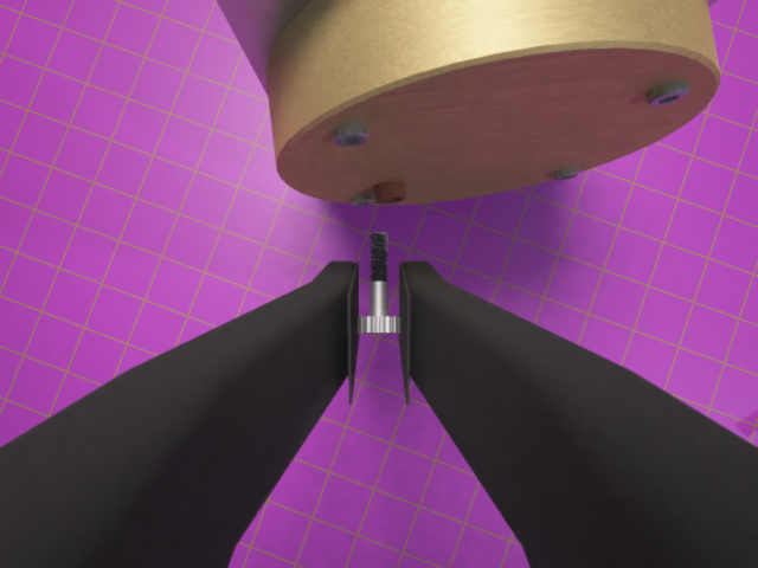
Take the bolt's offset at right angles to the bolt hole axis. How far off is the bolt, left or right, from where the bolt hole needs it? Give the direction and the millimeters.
4.3 mm left
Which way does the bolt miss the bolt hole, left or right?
left
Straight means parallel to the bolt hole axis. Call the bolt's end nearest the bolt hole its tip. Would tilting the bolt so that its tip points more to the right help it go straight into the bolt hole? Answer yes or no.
no
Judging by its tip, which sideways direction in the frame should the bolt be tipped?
Left
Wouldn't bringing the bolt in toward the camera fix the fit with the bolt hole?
Yes
